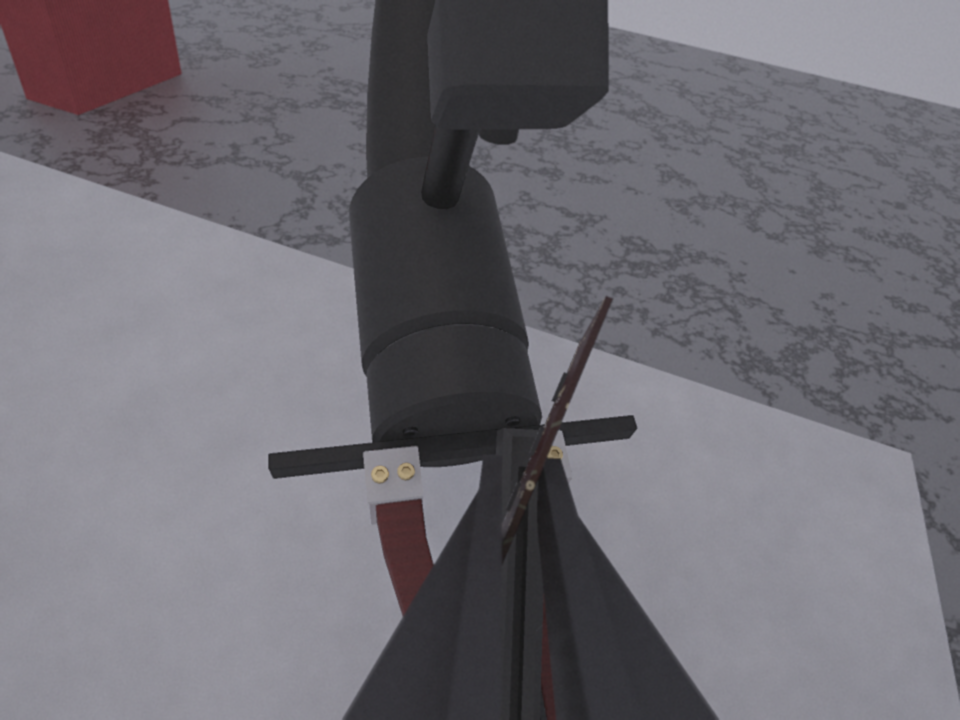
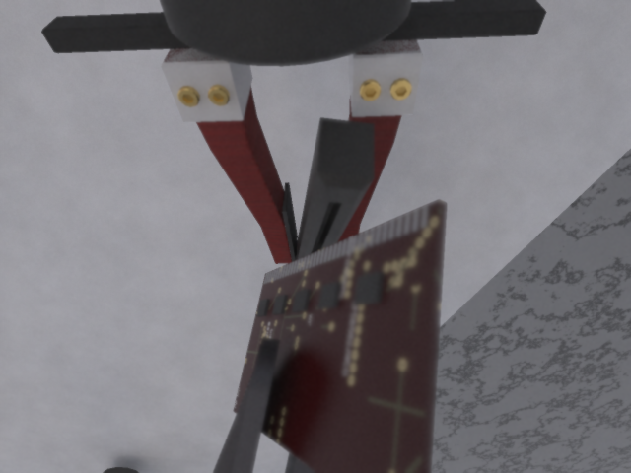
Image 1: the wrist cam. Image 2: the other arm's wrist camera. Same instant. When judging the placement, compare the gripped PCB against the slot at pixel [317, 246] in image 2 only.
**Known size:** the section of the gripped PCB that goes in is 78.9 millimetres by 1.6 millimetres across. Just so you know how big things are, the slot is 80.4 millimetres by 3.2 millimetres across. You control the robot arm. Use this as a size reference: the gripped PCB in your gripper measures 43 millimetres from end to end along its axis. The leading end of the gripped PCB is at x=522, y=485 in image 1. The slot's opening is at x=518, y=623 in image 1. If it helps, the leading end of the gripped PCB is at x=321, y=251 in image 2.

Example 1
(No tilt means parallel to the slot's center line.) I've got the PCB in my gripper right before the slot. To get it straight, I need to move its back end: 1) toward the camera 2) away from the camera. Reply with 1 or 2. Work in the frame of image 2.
2
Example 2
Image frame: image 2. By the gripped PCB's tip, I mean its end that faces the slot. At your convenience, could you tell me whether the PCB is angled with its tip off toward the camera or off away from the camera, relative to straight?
Away
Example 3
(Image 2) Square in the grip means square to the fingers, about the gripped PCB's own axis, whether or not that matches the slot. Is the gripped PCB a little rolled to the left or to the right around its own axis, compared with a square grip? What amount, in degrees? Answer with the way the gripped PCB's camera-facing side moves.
Right, 21 degrees
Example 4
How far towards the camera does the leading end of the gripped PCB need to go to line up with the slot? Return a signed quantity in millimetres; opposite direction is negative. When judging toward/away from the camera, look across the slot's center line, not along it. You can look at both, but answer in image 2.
-35
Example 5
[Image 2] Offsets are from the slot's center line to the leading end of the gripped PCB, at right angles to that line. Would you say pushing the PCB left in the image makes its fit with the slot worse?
No
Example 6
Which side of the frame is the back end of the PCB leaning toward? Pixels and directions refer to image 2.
Left
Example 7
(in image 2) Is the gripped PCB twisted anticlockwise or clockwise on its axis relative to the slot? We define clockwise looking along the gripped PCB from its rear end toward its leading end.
Clockwise
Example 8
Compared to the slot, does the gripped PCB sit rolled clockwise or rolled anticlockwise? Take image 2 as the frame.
Clockwise
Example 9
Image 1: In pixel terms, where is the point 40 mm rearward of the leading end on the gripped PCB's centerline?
x=530, y=483
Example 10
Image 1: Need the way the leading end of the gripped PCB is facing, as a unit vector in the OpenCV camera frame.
[0.02, 0.20, 0.98]
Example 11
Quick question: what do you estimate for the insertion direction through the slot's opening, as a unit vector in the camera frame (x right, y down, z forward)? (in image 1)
[-0.11, 0.16, 0.98]
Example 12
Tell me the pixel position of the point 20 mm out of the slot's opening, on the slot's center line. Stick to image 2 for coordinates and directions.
x=314, y=304
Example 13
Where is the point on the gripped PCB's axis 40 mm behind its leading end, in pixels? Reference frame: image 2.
x=288, y=431
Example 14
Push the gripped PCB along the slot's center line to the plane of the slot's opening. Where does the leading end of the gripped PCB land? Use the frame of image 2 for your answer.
x=323, y=208
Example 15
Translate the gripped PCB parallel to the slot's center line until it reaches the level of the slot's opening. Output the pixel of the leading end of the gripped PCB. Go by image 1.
x=514, y=484
